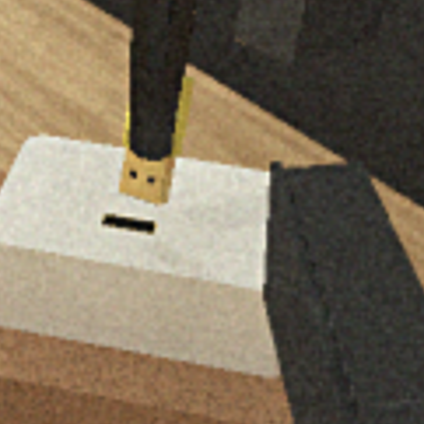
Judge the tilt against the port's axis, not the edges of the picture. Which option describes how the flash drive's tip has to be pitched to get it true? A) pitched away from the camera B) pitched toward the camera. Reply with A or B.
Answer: A
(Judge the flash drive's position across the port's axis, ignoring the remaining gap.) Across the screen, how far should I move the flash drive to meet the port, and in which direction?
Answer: 2.5 mm to the left
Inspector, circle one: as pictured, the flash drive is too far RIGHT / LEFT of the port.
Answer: Right
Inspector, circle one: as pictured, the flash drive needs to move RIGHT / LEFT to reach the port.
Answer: Left
